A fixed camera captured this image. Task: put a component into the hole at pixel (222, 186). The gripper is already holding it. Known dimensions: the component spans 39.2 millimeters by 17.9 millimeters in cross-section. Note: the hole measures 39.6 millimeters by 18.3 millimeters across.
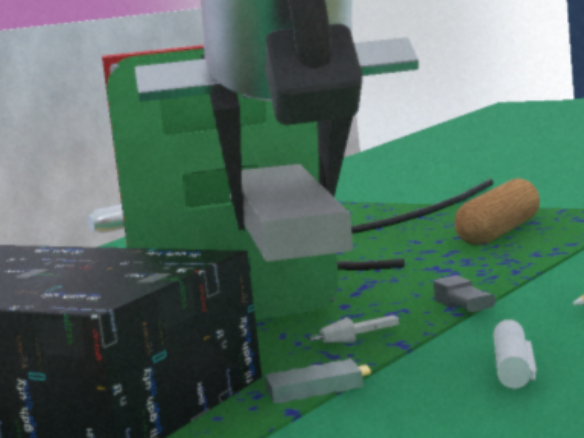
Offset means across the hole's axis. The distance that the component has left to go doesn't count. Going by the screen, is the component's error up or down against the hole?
The error is up on the screen.
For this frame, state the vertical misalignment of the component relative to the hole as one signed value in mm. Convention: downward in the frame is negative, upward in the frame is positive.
+1.7 mm
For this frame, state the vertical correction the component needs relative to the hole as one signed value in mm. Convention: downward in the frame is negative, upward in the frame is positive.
-1.7 mm
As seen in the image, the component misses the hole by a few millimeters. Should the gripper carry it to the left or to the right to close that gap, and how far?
To the left, 22.7 mm
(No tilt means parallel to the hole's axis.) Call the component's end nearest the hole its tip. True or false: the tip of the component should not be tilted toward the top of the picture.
True
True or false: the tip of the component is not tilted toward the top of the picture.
False
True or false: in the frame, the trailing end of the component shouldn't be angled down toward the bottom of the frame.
True
